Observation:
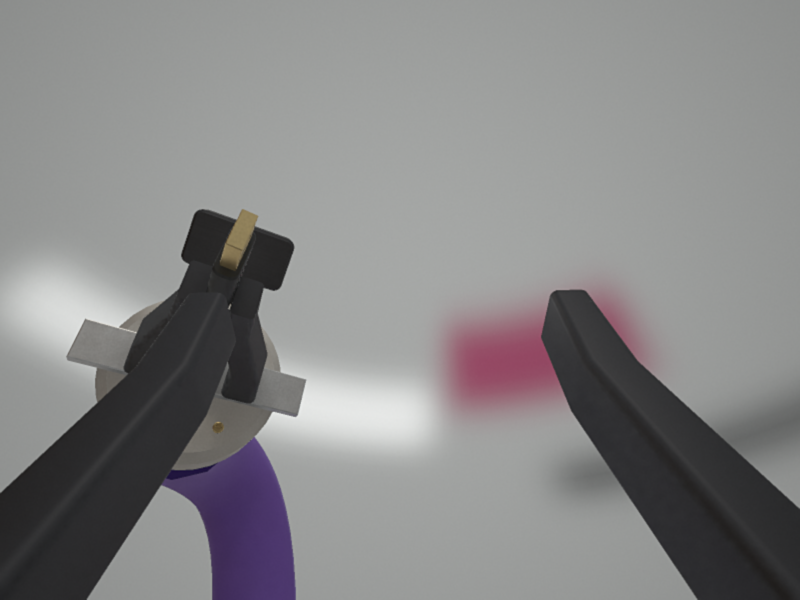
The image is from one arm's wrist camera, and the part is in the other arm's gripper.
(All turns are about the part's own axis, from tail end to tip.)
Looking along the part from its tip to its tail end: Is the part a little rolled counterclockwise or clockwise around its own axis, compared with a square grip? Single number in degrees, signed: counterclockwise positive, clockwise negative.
-4
